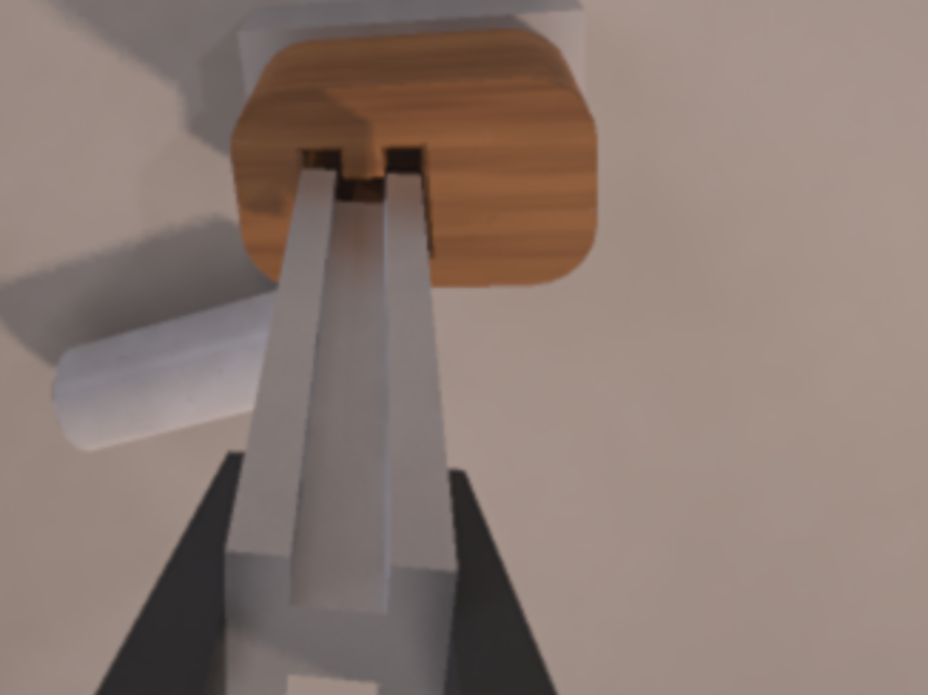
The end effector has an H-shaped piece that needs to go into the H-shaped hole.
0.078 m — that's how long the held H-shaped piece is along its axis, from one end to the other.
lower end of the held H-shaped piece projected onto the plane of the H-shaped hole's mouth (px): (361, 202)

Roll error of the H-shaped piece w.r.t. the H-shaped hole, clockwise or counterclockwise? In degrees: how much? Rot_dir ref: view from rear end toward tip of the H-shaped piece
7° clockwise

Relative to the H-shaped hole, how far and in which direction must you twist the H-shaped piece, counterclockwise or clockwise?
Twist it 7° counterclockwise.
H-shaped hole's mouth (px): (365, 204)

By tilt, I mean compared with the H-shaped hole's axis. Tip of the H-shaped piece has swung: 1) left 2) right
1

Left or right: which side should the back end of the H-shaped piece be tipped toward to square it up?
Left
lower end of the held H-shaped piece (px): (358, 225)
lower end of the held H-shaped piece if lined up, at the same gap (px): (362, 226)

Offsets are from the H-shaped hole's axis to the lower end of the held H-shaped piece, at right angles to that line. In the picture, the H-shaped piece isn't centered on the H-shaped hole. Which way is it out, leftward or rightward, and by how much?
Leftward, 0.8 mm

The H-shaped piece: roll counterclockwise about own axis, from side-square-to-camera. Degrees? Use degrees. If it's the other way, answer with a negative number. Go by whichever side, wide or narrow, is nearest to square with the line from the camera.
0
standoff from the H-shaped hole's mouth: 8.2 mm
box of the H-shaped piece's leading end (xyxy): [299, 169, 420, 278]

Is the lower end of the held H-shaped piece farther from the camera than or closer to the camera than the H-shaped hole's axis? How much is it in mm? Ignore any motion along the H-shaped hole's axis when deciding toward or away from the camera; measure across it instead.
0.2 mm closer
